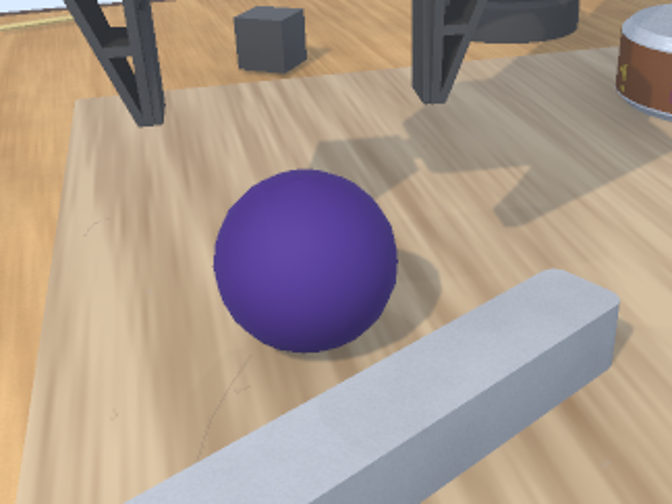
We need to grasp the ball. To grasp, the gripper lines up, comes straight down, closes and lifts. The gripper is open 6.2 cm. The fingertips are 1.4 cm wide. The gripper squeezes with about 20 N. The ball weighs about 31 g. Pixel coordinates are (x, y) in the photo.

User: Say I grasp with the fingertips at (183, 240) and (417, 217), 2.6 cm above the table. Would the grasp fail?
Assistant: No.
